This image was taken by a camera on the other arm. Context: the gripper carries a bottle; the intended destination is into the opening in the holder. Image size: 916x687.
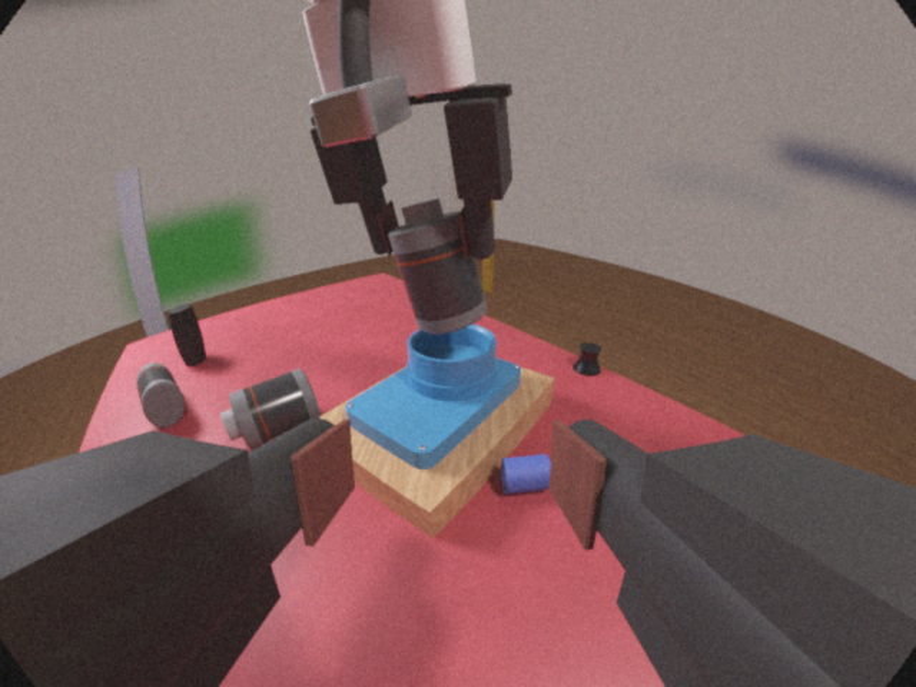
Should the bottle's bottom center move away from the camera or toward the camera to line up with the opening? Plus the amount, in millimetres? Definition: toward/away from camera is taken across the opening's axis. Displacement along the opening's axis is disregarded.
Can't tell exactly from this view: probably between 3 mm away and 14 mm away. A closer look or another angle would help.
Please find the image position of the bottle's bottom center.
[452, 318]
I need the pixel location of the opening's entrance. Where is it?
[451, 339]
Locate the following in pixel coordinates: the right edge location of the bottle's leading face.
[484, 310]
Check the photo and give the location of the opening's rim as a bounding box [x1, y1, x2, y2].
[413, 324, 490, 358]
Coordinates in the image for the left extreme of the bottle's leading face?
[421, 325]
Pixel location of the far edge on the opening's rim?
[451, 324]
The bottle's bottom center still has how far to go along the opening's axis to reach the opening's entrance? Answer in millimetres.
23 mm
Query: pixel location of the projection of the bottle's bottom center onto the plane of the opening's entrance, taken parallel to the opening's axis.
[453, 347]
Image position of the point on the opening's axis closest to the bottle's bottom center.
[451, 311]
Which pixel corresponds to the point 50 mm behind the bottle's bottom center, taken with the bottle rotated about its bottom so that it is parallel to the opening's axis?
[451, 246]
